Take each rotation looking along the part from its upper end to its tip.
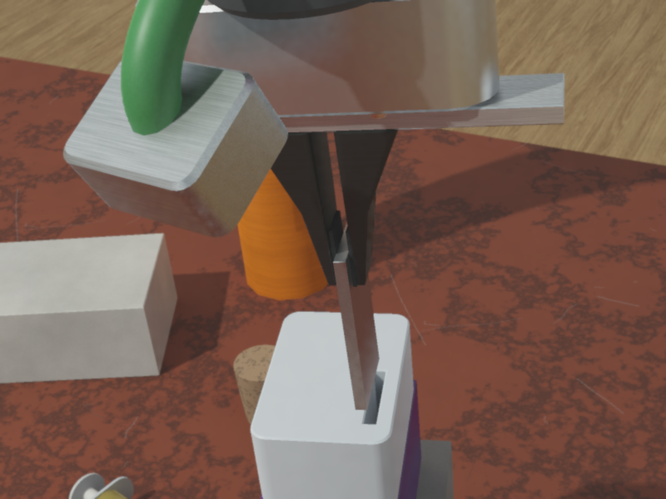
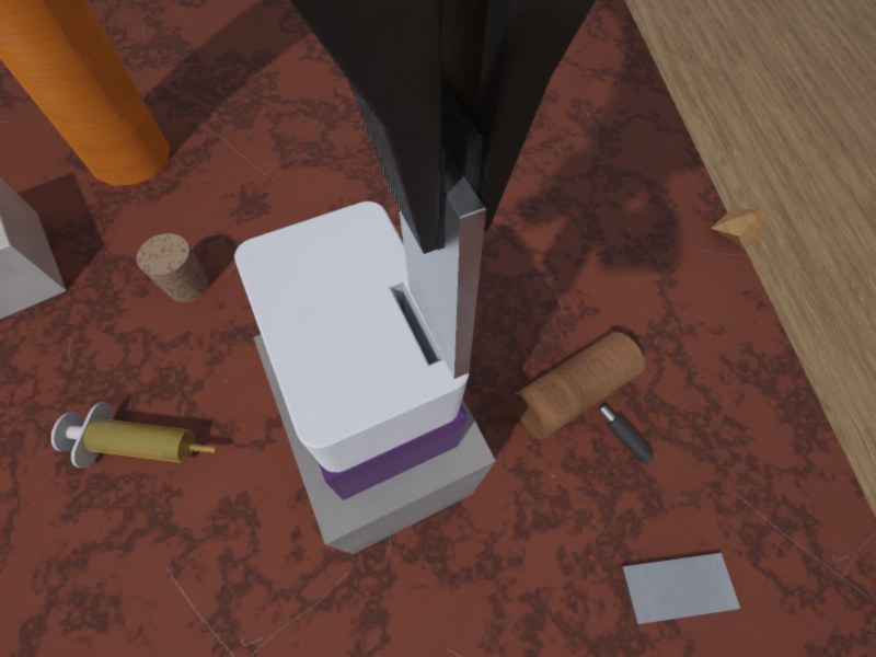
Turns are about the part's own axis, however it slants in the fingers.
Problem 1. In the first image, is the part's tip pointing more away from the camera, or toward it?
away
